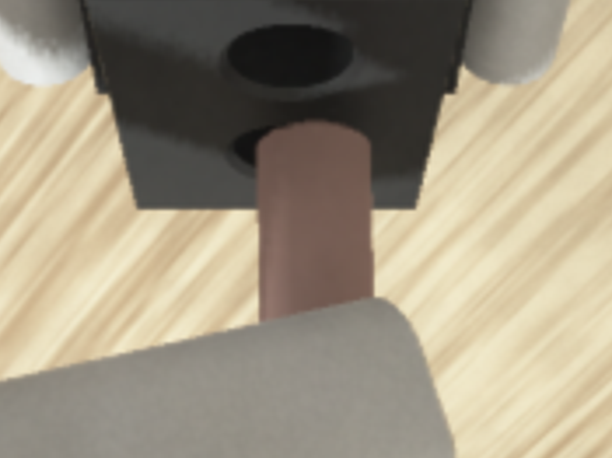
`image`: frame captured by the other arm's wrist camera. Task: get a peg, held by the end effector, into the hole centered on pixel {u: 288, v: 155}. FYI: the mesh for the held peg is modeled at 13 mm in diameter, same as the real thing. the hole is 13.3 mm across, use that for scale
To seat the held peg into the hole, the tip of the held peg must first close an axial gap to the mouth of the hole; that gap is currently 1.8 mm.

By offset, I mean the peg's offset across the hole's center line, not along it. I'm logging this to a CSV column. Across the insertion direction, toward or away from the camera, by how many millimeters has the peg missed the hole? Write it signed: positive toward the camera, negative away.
7
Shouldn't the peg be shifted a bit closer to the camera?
No
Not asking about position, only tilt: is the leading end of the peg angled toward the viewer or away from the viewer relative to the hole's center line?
Toward
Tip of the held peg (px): (313, 142)
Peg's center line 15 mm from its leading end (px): (316, 267)
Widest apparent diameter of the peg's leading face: 100 px
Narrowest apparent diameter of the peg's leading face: 41 px
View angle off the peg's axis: 66.2 degrees
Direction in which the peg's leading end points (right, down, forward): [-0.02, -0.98, 0.19]
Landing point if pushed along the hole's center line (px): (313, 128)
